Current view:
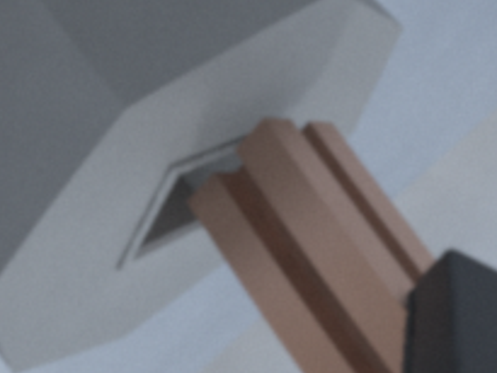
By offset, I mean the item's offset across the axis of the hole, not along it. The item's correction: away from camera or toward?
Away from the camera.
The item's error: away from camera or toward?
Toward the camera.
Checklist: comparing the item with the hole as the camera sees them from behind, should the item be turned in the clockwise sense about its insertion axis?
No
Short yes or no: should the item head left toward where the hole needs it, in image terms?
Yes
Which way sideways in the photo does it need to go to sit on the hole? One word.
left
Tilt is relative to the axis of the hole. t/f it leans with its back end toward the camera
true
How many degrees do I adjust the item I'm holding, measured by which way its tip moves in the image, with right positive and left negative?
-7°
